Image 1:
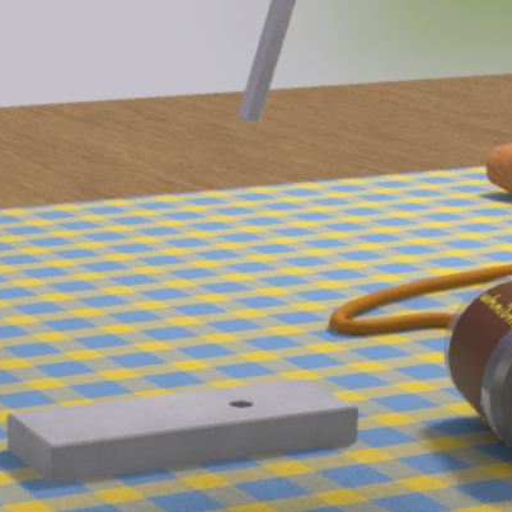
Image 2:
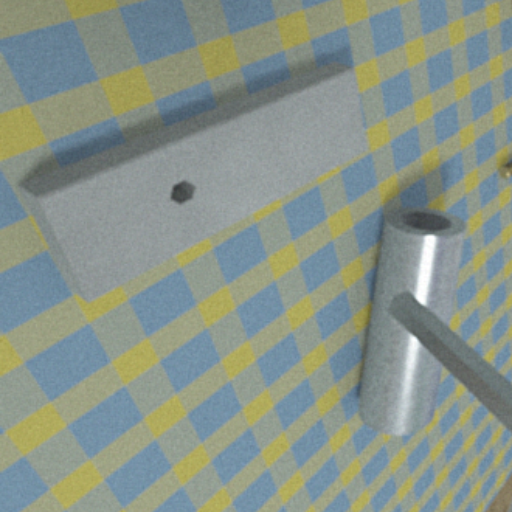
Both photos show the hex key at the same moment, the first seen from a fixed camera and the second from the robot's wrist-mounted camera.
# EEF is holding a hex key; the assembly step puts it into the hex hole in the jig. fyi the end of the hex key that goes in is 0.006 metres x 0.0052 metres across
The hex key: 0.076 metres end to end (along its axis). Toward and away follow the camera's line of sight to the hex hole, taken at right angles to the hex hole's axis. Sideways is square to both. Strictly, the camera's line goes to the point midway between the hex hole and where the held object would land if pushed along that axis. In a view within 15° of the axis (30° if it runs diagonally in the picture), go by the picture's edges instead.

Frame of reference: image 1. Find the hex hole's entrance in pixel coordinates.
(241, 403)
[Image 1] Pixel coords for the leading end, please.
(248, 120)
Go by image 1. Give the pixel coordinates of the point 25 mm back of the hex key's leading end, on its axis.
(278, 18)
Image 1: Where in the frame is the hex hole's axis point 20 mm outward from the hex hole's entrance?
(243, 326)
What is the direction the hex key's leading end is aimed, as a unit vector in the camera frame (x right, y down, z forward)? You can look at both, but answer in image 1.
[-0.26, 0.94, 0.21]
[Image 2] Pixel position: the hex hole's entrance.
(183, 192)
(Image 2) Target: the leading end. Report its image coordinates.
(400, 303)
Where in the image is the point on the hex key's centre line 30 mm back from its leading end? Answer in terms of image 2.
(498, 395)
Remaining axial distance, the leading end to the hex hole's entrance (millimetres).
71 mm
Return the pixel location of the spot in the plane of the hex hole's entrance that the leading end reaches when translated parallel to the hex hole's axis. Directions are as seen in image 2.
(183, 192)
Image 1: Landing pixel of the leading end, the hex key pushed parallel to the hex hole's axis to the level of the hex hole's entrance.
(240, 403)
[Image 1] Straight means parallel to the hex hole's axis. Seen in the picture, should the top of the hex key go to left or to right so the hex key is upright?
left
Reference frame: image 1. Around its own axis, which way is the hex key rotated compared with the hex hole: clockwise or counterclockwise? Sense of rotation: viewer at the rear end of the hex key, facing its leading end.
Clockwise
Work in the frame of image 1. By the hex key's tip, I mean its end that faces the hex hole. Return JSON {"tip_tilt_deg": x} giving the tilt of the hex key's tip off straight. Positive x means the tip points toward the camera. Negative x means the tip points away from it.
{"tip_tilt_deg": 5}
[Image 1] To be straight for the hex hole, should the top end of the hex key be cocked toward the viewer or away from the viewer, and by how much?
Toward the viewer, 5°
